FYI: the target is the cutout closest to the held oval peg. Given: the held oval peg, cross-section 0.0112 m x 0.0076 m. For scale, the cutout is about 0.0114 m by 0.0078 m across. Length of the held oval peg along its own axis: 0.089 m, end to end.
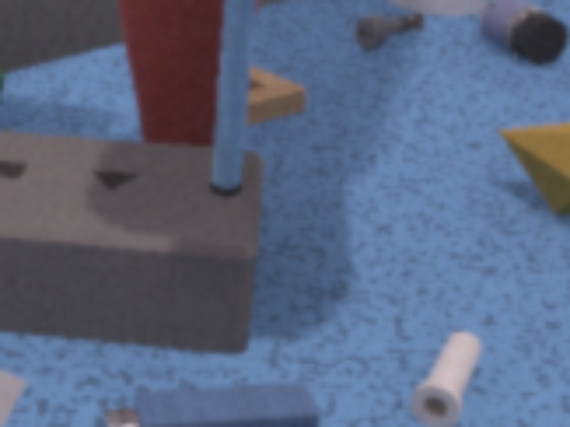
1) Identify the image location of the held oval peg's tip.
x=226, y=179
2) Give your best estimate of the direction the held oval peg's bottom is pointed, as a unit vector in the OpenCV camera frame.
[-0.03, 0.87, 0.49]
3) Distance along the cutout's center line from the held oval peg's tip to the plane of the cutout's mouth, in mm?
2.3 mm
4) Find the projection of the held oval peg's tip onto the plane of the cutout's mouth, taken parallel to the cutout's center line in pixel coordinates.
x=225, y=187
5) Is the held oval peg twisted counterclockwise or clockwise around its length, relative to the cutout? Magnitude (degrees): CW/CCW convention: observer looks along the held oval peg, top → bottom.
Hard to tell from this view: probably between 16° clockwise and 23° counterclockwise. A closer look or another angle would help.
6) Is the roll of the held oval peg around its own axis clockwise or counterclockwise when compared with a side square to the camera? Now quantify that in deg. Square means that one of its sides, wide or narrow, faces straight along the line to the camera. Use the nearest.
Hard to tell from this view: probably between 32° clockwise and 7° counterclockwise. I'd look again from closer, or from another side.
